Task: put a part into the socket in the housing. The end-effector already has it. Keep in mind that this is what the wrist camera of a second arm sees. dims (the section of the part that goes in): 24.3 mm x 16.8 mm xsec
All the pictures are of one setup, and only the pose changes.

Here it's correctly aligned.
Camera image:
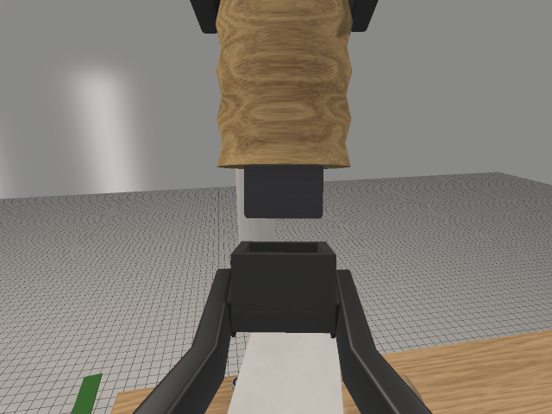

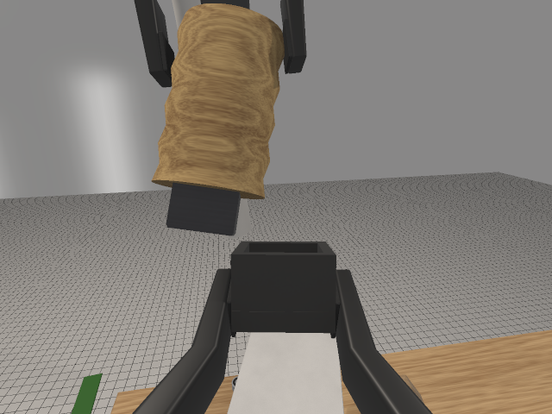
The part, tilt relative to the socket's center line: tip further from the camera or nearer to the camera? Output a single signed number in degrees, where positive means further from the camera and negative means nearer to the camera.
-8

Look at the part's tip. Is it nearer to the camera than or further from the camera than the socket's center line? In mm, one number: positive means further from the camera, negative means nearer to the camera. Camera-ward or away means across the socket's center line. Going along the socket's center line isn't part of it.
19

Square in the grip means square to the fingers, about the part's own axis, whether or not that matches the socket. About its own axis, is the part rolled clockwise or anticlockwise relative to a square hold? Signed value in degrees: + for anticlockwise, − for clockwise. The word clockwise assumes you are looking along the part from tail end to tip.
2
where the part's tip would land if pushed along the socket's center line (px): (202, 239)

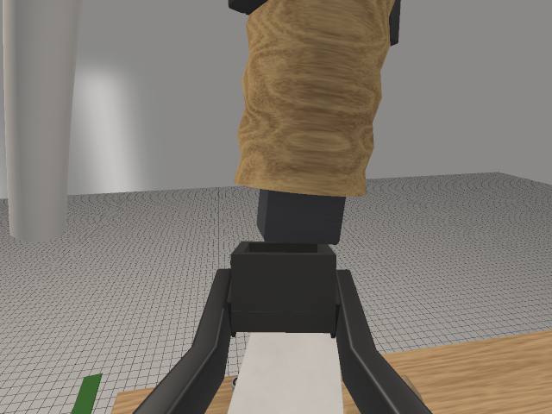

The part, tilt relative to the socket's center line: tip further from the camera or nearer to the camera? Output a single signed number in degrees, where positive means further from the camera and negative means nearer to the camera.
7

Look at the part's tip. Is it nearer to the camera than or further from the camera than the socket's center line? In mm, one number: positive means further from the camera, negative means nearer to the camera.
0
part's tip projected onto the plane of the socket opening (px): (295, 247)

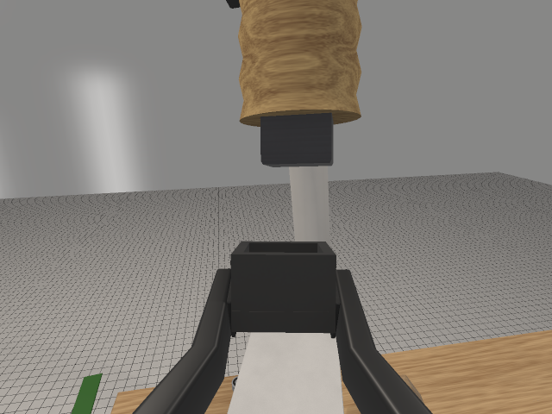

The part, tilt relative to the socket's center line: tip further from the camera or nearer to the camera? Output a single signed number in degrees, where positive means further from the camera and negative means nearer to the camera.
0

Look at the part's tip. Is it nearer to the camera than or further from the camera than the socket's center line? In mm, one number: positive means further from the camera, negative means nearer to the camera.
11
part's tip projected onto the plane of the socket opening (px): (298, 241)

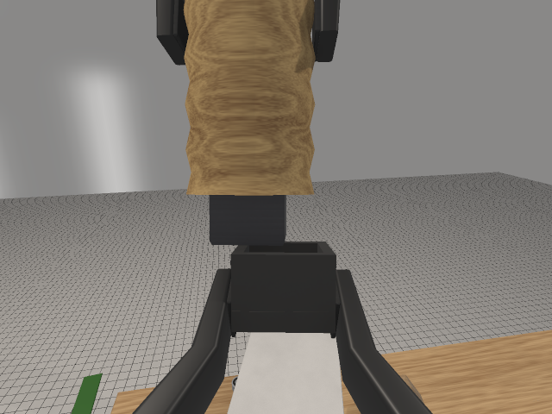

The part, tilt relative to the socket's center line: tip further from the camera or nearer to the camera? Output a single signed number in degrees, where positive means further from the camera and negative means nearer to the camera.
0

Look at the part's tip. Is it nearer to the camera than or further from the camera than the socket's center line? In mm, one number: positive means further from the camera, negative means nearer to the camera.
4

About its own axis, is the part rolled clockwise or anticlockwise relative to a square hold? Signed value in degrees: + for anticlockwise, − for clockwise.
0
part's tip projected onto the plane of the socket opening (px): (250, 245)

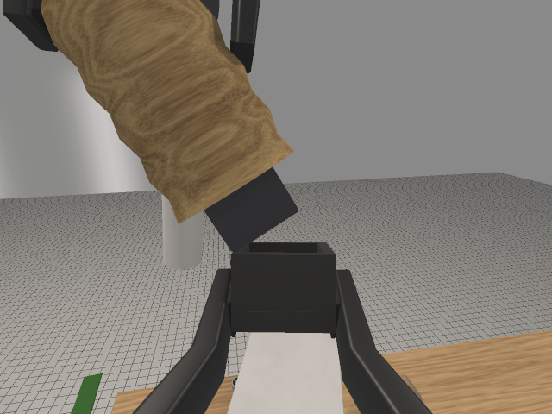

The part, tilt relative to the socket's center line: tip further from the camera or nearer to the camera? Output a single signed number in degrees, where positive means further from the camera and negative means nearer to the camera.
8

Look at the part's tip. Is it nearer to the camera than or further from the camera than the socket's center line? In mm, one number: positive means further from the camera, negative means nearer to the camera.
-1

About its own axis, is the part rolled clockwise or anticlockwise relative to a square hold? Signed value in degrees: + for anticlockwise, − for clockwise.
1
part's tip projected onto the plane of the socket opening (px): (263, 247)

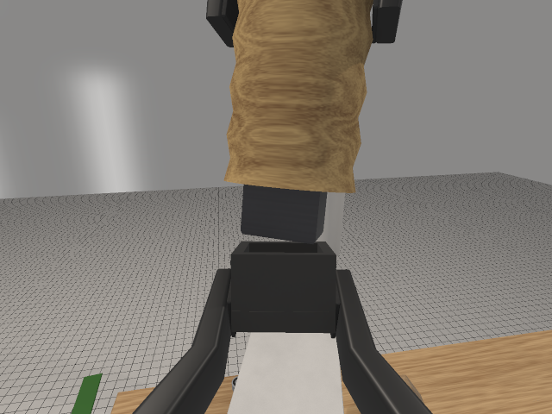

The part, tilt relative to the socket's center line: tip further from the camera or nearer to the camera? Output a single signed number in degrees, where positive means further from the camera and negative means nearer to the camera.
4

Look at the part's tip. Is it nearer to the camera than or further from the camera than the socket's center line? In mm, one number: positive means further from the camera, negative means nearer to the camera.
0

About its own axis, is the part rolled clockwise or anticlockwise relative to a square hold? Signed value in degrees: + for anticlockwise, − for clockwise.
0
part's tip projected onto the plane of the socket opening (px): (283, 247)
